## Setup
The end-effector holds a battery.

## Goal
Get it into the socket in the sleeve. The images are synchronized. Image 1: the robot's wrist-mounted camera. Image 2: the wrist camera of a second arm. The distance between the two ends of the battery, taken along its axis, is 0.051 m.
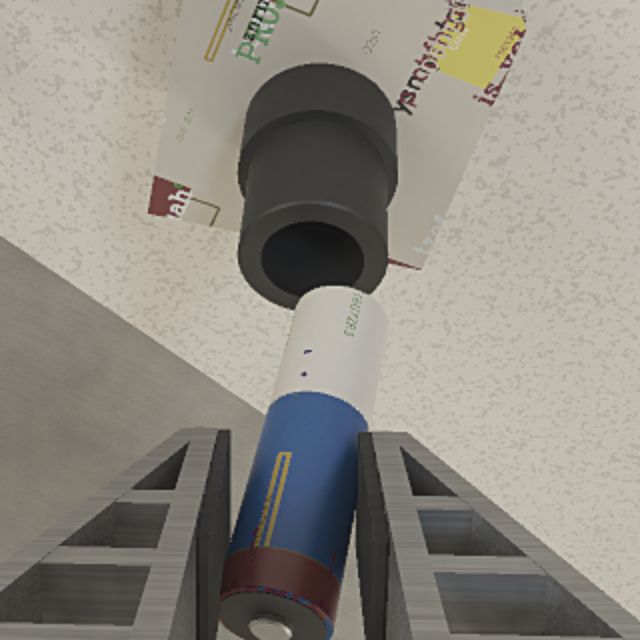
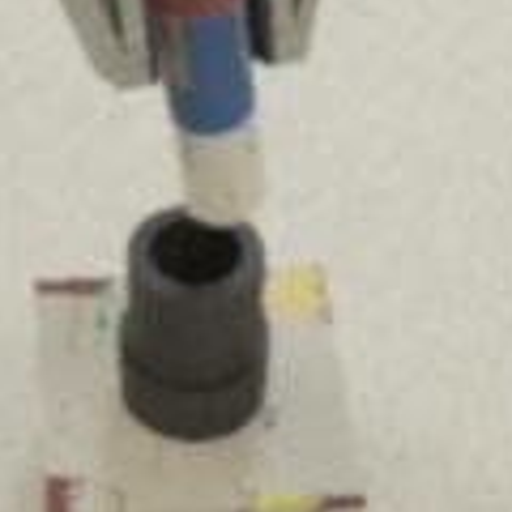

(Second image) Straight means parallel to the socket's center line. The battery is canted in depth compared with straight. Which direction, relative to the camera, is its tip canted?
Away from the camera

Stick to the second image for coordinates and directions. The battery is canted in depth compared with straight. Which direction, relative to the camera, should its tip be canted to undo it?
Toward the camera

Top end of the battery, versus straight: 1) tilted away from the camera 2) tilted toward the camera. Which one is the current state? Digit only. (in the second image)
2

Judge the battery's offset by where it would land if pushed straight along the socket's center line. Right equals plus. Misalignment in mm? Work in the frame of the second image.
4.7 mm

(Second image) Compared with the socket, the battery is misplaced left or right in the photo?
Right

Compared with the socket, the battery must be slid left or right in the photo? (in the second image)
Left

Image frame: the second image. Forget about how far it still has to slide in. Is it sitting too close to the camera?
No

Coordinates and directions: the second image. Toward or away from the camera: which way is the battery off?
Away from the camera

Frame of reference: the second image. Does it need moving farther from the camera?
No.

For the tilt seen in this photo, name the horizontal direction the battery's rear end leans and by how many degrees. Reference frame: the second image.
Left, 8°
